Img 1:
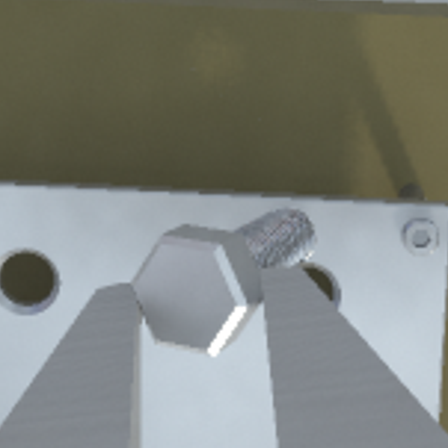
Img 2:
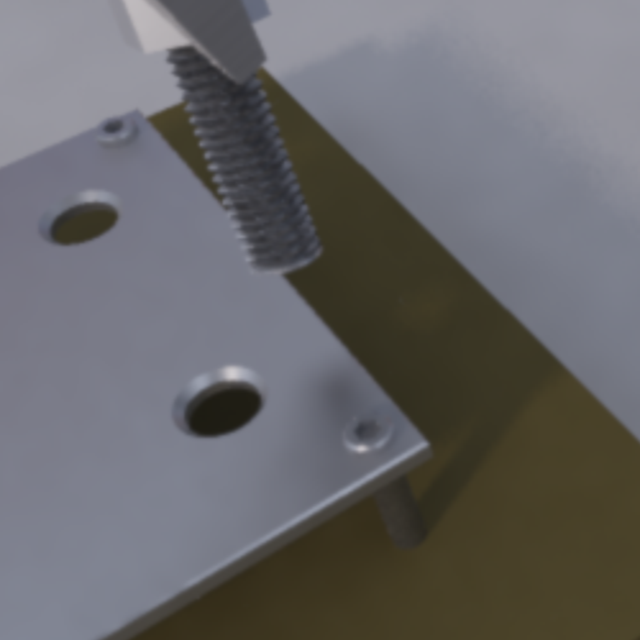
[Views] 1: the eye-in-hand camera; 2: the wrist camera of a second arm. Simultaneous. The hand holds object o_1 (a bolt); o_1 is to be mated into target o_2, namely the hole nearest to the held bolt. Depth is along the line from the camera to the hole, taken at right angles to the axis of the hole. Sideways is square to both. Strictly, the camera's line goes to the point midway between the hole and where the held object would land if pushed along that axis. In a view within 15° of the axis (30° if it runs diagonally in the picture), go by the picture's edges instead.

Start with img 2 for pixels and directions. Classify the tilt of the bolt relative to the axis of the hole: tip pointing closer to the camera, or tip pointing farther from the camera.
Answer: closer

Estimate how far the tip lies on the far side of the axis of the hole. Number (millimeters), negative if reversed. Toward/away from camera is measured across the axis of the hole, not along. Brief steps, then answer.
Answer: Img 2: tip at [286, 260], hole at [219, 401]
Img 1: tip at [289, 235], hole at [305, 295]
Let g be the gap along the axis, d the offset away from img 2's camera, and s the offset to the right in img 2
s ≈ 15.3 mm
In img 2 it looks 13.6 mm out along the axis: 0.72 g + 0.69 d - 0.04 s = 13.6
In img 1 it looks -3.0 mm across the axis (right is positive): -0.98 d + 0.18 s = -3.0
Solving: g = 14.1 mm, d = 5.9 mm
Final answer: +5.9

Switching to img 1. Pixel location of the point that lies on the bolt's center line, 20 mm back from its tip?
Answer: [241, 263]

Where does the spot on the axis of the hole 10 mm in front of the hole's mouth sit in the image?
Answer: [304, 318]

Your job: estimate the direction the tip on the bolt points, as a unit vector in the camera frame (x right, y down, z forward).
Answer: [0.36, -0.03, 0.93]

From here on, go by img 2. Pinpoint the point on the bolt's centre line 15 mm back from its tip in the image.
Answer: [247, 156]

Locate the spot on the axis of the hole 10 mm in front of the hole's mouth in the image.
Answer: [194, 352]

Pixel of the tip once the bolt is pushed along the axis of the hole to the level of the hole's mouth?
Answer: [316, 331]

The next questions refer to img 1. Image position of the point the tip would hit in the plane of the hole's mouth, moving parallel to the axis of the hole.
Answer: [290, 208]

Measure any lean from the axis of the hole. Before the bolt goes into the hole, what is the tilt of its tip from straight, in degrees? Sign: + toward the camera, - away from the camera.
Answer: -6°

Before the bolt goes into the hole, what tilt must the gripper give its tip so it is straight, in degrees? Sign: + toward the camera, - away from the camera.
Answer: +6°
